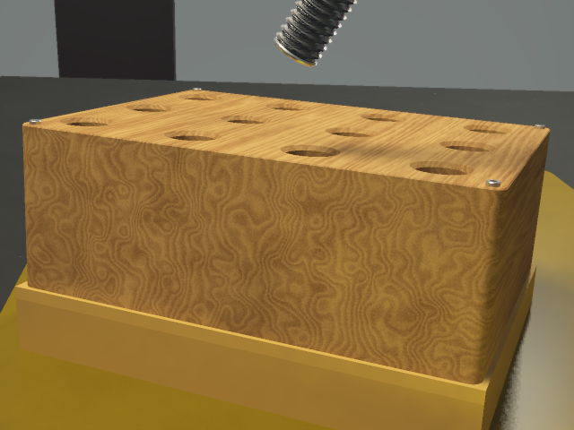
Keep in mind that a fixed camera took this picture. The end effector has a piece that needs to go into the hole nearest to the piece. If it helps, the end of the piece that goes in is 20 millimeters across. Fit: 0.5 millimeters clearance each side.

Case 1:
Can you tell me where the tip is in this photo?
(294, 53)
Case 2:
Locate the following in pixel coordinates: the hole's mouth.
(310, 150)
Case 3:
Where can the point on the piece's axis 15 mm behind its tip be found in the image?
(314, 20)
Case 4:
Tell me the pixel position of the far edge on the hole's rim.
(310, 146)
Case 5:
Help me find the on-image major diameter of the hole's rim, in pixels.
50
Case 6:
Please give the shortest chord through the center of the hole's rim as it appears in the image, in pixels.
10
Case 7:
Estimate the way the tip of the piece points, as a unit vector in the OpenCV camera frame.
[-0.52, 0.75, 0.42]
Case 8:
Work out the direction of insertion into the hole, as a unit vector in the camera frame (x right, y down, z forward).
[-0.05, 0.96, 0.27]
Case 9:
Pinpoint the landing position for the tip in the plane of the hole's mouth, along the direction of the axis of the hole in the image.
(288, 152)
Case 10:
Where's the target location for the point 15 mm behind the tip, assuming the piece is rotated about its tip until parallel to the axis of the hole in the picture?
(296, 13)
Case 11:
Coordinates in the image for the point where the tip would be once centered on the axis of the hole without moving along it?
(316, 53)
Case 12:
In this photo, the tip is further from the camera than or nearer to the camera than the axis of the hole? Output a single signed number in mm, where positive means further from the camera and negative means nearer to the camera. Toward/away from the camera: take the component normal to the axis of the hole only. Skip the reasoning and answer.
-6.4
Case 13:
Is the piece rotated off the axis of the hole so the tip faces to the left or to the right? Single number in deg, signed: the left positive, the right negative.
28.7
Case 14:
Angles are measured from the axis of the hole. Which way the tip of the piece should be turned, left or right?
It should be turned to the right.
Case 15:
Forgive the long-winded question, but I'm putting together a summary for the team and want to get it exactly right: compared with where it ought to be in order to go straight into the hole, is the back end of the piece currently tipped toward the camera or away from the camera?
Toward
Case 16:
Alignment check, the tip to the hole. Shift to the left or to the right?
Right
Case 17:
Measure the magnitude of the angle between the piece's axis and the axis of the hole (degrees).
30.8
